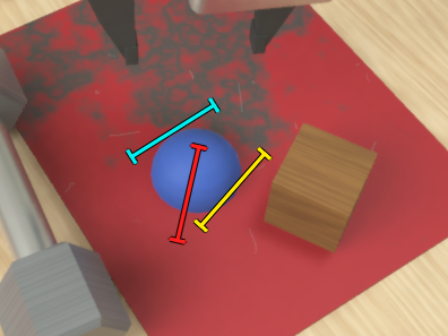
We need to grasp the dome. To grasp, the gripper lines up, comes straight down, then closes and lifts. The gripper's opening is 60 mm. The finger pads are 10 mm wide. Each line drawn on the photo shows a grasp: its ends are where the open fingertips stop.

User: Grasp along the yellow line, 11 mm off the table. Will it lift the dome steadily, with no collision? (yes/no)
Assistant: no
